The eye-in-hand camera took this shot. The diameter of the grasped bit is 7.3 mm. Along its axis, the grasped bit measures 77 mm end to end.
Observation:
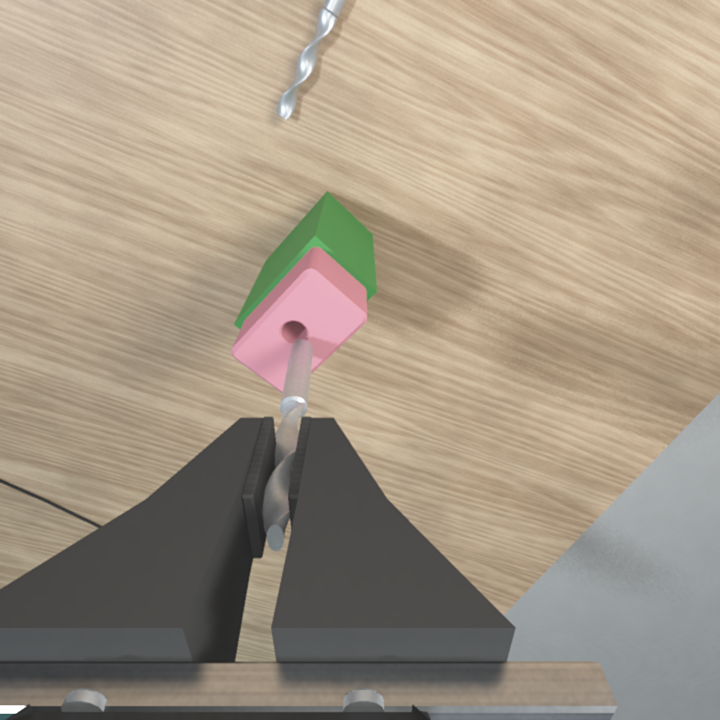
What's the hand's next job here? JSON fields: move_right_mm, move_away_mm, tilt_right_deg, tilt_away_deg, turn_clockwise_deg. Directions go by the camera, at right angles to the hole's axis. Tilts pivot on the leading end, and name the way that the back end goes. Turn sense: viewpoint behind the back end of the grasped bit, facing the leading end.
{"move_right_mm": -3.6, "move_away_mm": -2.8, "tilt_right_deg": -2, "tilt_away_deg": 2, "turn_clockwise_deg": 0}
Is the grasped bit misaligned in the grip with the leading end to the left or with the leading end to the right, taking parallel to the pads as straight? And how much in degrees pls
left, 2°
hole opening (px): (294, 333)
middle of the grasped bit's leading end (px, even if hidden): (302, 348)
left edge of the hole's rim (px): (281, 330)
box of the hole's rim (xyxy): [281, 322, 306, 344]
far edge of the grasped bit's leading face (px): (300, 355)
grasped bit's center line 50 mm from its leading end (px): (288, 446)
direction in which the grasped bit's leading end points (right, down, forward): [-0.04, -0.49, 0.87]
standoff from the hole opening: 3.3 mm
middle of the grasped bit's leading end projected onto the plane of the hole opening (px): (303, 343)
